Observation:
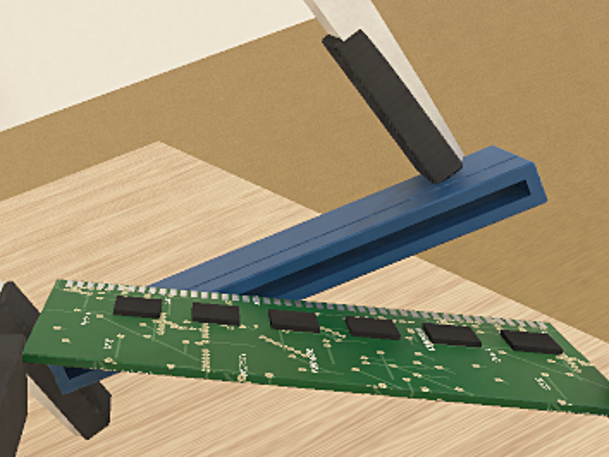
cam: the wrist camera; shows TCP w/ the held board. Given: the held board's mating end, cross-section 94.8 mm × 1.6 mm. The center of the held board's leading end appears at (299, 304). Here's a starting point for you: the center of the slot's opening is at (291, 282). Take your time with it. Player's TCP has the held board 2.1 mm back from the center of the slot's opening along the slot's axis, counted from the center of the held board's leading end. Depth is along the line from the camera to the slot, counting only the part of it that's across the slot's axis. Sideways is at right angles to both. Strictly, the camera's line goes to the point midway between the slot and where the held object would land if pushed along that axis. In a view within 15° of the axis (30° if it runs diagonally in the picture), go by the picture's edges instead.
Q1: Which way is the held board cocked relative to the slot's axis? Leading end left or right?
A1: right
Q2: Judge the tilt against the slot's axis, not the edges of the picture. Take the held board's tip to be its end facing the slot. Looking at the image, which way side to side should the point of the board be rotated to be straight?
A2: Left
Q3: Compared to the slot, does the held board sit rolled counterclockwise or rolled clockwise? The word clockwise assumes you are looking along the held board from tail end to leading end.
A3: clockwise
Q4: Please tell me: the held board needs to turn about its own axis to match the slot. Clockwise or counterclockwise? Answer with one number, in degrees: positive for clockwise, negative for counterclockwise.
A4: -27
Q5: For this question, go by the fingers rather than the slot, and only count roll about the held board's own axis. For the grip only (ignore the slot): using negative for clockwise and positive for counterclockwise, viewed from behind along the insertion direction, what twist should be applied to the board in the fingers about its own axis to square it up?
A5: 4°
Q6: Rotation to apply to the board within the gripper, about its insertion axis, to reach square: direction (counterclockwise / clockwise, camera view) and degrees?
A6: counterclockwise, 4°
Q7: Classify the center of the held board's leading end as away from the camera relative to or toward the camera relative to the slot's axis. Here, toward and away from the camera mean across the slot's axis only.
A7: away
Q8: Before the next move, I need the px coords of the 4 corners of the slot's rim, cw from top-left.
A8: (66, 363), (521, 181), (526, 196), (73, 378)
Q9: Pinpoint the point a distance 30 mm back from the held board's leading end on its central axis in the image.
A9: (317, 362)
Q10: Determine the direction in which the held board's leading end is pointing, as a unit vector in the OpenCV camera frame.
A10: [0.06, -0.22, 0.97]
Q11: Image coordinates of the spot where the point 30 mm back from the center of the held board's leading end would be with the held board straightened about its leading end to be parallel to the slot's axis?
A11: (325, 358)
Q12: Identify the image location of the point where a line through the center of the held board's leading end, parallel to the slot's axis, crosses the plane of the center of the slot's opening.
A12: (298, 300)
